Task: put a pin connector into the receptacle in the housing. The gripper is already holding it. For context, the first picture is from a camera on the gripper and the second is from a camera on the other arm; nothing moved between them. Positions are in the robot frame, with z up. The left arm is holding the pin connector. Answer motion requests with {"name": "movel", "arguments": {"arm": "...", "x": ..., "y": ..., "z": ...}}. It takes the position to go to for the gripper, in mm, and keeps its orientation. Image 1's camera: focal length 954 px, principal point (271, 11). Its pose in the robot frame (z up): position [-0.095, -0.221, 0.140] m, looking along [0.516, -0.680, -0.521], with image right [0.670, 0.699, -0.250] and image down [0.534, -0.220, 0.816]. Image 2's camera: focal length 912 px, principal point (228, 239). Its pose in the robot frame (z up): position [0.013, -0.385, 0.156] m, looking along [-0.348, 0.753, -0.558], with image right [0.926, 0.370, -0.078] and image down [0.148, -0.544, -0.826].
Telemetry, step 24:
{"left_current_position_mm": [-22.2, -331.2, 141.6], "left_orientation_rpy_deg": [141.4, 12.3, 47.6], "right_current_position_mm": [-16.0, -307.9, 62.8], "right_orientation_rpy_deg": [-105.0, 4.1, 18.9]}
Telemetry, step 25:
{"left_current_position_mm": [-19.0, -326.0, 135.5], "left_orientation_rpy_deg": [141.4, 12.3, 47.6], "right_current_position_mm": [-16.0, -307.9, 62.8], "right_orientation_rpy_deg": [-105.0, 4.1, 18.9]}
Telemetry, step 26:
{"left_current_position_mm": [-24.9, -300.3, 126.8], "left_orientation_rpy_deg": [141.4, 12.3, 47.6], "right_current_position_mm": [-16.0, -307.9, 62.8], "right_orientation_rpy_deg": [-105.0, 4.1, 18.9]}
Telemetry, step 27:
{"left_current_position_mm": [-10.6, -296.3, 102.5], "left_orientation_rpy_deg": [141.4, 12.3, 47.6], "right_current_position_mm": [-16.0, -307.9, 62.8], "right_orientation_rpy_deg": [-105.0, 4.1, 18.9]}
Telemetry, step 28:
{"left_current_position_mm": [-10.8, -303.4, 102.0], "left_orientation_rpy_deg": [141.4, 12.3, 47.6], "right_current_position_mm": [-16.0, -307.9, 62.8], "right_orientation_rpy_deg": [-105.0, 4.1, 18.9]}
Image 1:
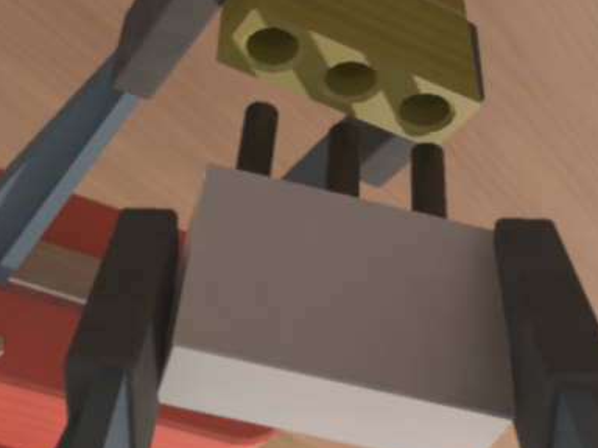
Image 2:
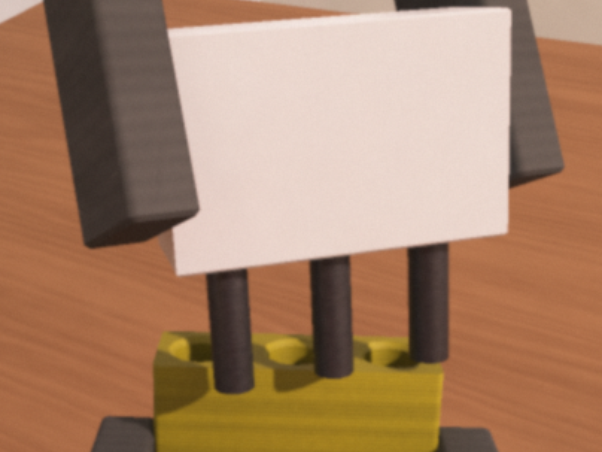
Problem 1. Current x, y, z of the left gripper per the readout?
[-10.8, -303.4, 102.0]

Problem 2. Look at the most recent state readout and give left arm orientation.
[141.4, 12.3, 47.6]

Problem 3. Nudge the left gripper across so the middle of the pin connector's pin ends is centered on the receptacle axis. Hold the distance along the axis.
{"name": "movel", "arguments": {"arm": "left", "x": -17.4, "y": -297.5, "z": 99.8}}
